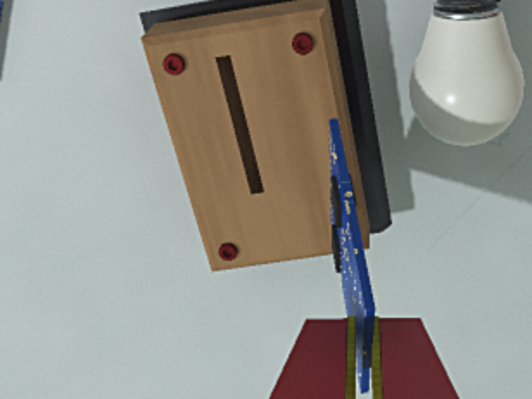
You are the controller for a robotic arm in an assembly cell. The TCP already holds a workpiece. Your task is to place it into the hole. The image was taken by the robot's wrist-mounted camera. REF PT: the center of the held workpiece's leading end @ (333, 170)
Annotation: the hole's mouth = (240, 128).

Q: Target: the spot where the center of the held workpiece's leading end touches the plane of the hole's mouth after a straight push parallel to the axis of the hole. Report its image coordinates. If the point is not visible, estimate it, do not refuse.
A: (334, 153)

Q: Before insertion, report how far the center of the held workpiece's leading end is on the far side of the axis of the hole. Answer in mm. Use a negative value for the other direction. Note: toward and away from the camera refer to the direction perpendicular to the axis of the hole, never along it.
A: 0.4

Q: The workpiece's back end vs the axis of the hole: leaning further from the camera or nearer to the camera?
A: Further

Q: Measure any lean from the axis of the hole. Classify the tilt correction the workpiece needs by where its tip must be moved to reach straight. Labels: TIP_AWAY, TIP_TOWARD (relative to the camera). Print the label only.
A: TIP_AWAY

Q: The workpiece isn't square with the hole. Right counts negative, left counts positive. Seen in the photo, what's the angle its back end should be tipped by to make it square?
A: 15°

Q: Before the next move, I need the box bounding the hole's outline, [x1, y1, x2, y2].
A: [215, 55, 264, 194]

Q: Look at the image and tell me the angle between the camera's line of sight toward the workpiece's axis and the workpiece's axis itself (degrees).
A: 48°

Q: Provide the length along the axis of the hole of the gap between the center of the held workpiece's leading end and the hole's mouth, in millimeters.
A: 9.4 mm

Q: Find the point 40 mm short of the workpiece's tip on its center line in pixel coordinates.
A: (365, 342)

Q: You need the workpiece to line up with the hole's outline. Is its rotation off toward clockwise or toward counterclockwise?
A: It's off toward clockwise.

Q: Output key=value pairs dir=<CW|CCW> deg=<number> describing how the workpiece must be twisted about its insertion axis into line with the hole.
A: dir=CCW deg=9
